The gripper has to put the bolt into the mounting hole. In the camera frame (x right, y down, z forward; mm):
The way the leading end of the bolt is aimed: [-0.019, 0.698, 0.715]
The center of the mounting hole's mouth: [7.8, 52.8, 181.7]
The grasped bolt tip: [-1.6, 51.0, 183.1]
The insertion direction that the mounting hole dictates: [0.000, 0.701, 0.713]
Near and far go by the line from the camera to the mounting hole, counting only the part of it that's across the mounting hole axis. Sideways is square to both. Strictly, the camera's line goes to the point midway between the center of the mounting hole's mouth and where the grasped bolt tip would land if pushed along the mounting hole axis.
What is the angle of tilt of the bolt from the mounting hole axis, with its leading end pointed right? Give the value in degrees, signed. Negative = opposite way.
-1
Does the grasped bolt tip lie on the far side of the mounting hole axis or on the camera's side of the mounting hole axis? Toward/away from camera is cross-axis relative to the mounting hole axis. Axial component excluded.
far side
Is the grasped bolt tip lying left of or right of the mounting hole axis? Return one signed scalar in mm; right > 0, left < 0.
-9.5
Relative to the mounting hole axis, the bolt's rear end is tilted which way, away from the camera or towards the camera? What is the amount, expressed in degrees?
0°
